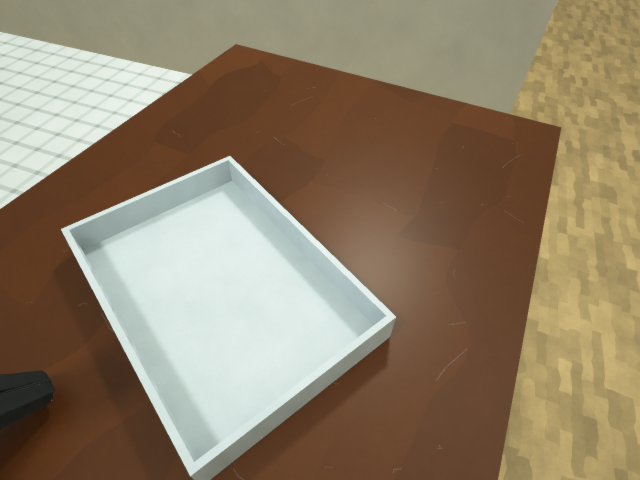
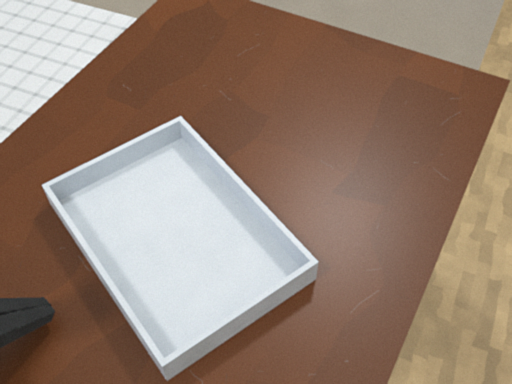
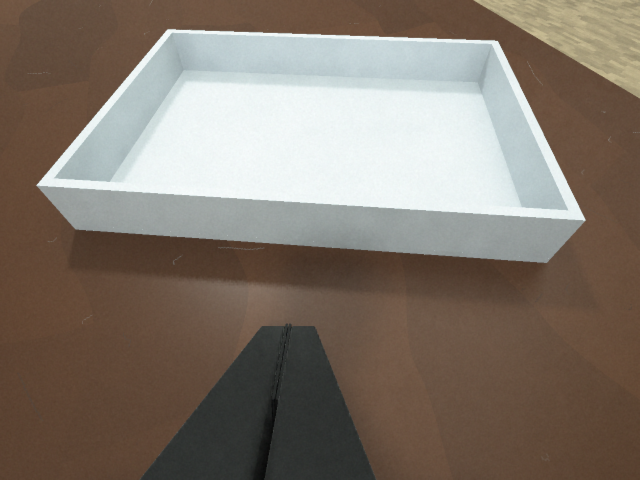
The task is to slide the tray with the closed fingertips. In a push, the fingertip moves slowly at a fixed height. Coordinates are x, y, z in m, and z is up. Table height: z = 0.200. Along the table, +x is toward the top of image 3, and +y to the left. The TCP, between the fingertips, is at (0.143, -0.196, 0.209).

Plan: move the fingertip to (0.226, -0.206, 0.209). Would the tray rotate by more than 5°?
No
